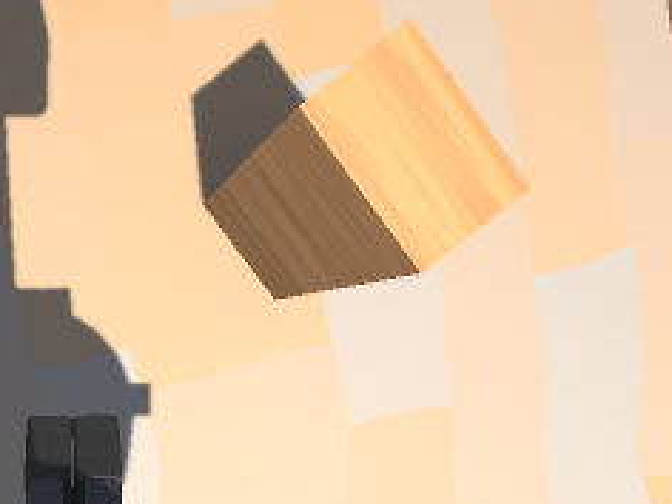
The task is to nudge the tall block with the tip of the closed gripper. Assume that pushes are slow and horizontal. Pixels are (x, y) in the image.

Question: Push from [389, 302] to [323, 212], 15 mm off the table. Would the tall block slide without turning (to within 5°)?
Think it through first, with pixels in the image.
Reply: In the image, it goes mostly up.
The center of mass is at [323, 198]. Projected to the push's height, it's at [283, 220].
The push's line passes right of the center of mass.
Pushing up, right of the center of mass, turns it counterclockwise.
Answer: No.
